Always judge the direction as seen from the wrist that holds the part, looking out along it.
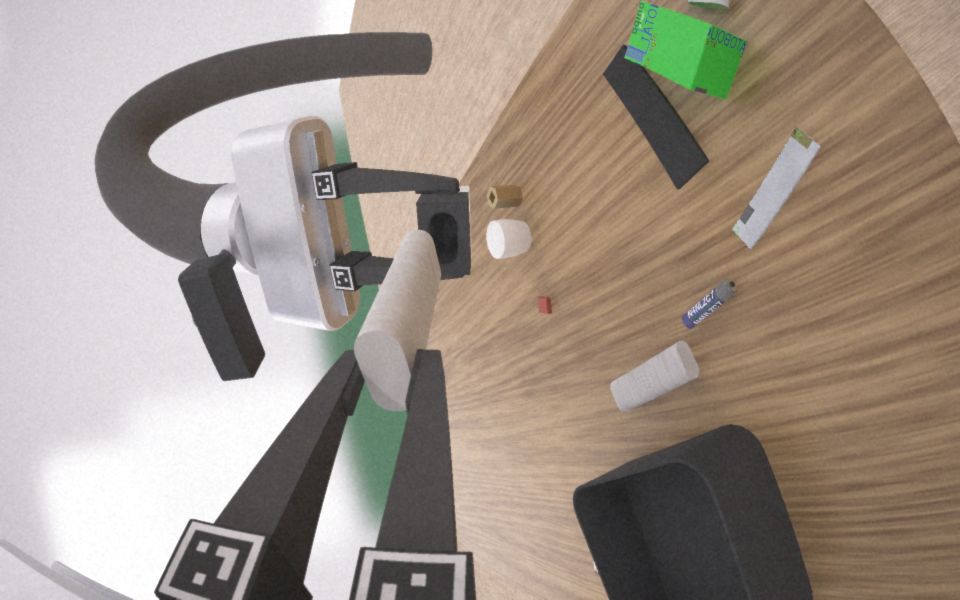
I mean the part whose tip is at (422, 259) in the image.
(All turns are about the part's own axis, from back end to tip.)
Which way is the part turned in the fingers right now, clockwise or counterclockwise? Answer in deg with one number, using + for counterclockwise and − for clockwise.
+9
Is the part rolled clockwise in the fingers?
no
